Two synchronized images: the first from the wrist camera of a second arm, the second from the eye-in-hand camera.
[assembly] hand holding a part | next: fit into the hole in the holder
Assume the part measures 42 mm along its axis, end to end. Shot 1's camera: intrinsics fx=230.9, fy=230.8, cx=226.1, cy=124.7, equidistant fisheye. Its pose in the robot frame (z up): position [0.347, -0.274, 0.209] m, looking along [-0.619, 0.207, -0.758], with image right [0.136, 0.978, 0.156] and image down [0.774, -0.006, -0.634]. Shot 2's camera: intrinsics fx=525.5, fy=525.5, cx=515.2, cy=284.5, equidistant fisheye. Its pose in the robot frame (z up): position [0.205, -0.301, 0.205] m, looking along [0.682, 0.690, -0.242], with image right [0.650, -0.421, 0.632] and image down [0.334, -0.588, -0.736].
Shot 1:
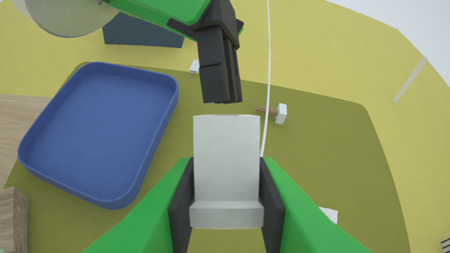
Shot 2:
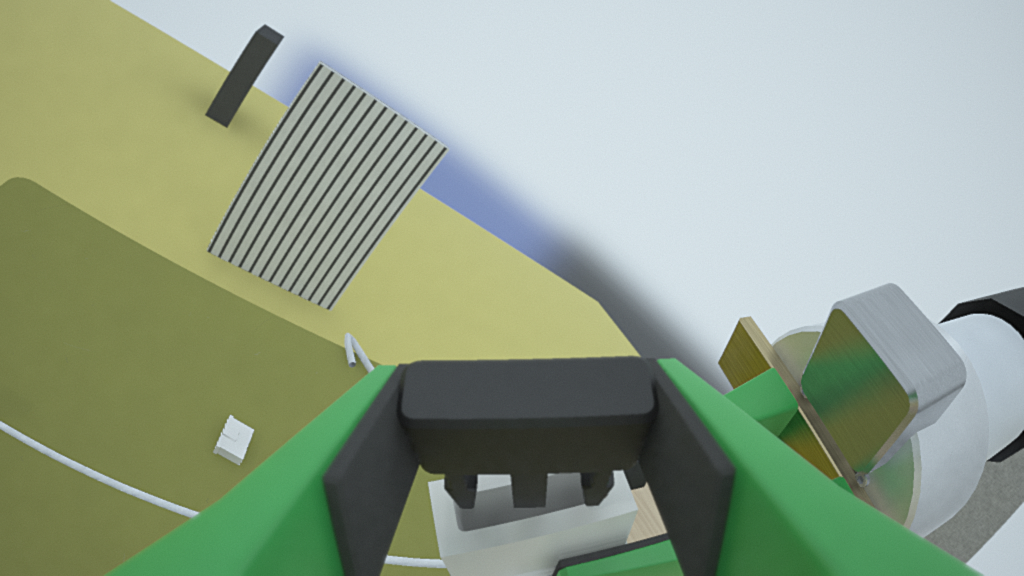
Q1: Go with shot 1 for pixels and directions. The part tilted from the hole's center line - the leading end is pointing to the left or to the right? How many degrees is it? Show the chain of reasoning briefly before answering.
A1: Leading end at (226, 102)
30 mm back along its center line: (216, 23)
If it were straight, that would be at (226, 23)
The difference has a component of 9.4 px to the left
At about 2.68 px/mm, that's 9.4 / 2.68 = 3.5 mm
Its rear end leans asin(3.5 / 30) = 7° that way, so its leading end points to the right
So: Right, 7 degrees
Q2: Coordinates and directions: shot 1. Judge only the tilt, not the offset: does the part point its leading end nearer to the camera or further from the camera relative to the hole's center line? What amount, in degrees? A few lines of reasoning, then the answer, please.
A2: Leading end at (226, 102)
30 mm back along its center line: (216, 23)
If it were straight, that would be at (226, 23)
The difference has a component of 0.1 px further from the camera
At about 0.97 px/mm, that's 0.1 / 0.97 = 0.1 mm
Its rear end leans asin(0.1 / 30) = 0° that way
So: 0 degrees
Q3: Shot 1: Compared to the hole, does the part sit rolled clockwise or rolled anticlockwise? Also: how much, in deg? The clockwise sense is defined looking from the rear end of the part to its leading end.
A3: Clockwise, 13 degrees
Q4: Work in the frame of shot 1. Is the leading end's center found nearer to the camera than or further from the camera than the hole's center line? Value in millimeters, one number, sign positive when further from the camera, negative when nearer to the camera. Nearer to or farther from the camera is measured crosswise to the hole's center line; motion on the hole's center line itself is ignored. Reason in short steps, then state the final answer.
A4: Shot 1: leading end at (226, 102), hole at (226, 115)
Shot 2: leading end at (529, 490), hole at (530, 498)
Let g be the gap along the axis, d the offset away from shot 1's camera, and s the offset to the right in shot 1
s ≈ -0.2 mm
In shot 1 it looks 4.5 mm out along the axis: 1.0 g + 0.01 d = 4.5
In shot 2 it looks -0.2 mm across the axis (right is positive): -0.98 d - 0.18 s = -0.2
Solving: g = 4.5 mm, d = 0.2 mm
So: 0.2
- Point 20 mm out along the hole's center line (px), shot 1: (226, 59)
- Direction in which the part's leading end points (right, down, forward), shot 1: [0.12, 0.99, 0.05]
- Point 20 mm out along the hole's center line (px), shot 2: (527, 452)
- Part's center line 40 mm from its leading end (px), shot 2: (527, 396)
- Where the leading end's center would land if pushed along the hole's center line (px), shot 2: (529, 499)
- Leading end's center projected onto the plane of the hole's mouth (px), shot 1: (226, 115)
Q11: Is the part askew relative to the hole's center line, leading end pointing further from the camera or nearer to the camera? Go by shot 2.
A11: Further
